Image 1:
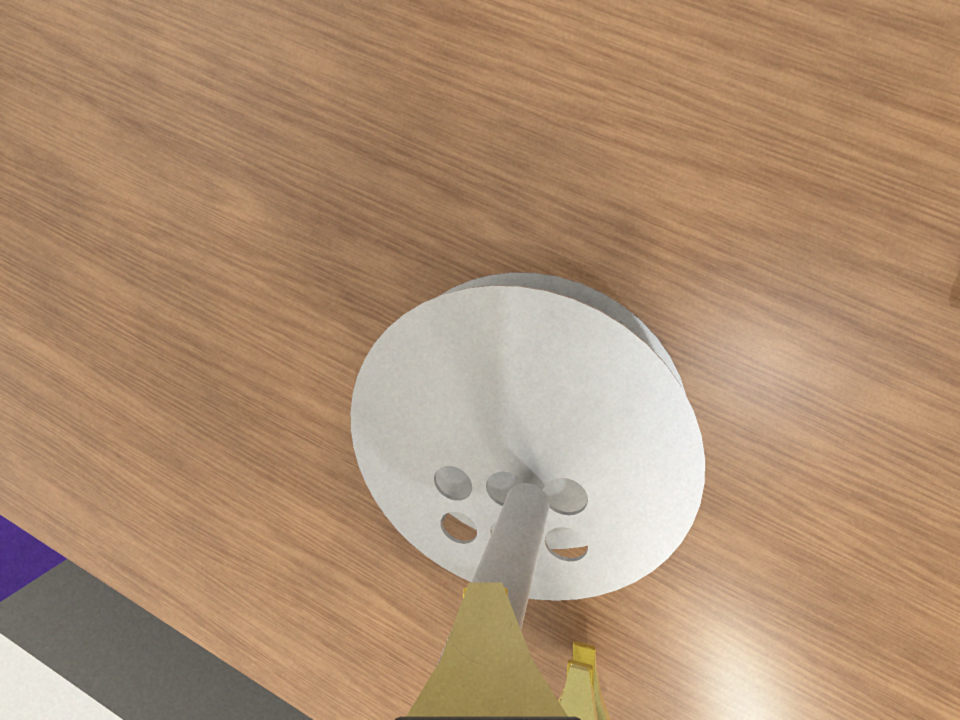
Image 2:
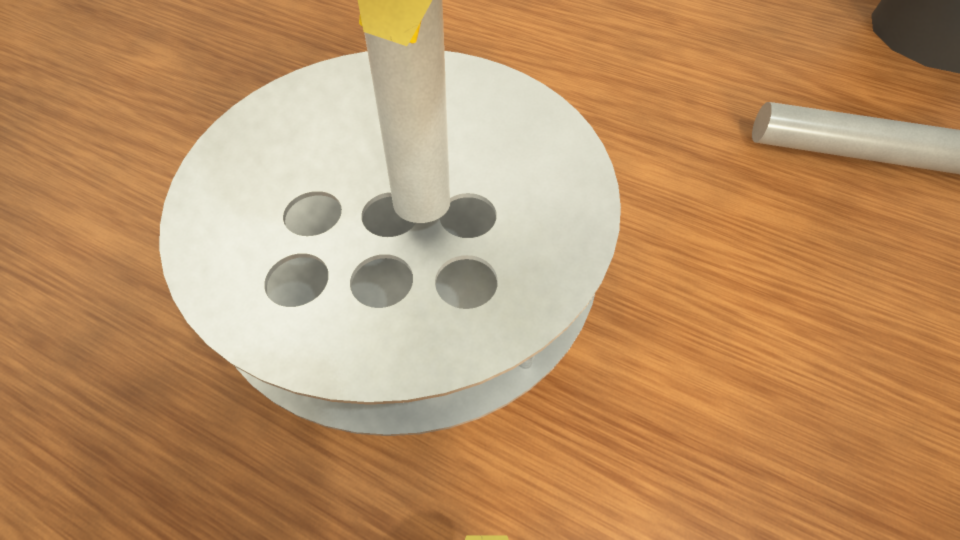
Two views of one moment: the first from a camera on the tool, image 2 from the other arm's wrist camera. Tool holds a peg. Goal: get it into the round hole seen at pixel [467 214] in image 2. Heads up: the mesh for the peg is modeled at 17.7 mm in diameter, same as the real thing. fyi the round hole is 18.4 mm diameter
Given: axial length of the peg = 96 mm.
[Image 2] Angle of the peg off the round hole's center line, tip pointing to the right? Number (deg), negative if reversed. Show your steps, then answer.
Tip at (421, 202)
30 mm back along its center line: (413, 119)
If it were straight, that would be at (411, 126)
The difference has a component of 1.7 px to the right
At about 3.86 px/mm, that's 1.7 / 3.86 = 0.4 mm
Its back end leans asin(0.4 / 30) = 1° that way, so its tip points to the left
Final answer: -1
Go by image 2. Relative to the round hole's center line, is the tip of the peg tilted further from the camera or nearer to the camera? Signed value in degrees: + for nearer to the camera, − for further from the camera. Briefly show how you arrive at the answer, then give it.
Tip at (421, 202)
30 mm back along its center line: (413, 119)
If it were straight, that would be at (411, 126)
The difference has a component of 7.0 px further from the camera
At about 2.62 px/mm, that's 7.0 / 2.62 = 2.7 mm
Its back end leans asin(2.7 / 30) = 5° that way, so its tip points nearer to the camera
Final answer: 5
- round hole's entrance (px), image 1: (564, 496)
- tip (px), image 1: (528, 502)
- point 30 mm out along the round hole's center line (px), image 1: (555, 552)
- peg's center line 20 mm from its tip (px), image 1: (517, 533)
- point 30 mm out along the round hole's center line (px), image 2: (467, 144)
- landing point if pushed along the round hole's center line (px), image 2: (423, 214)
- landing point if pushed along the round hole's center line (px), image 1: (530, 492)
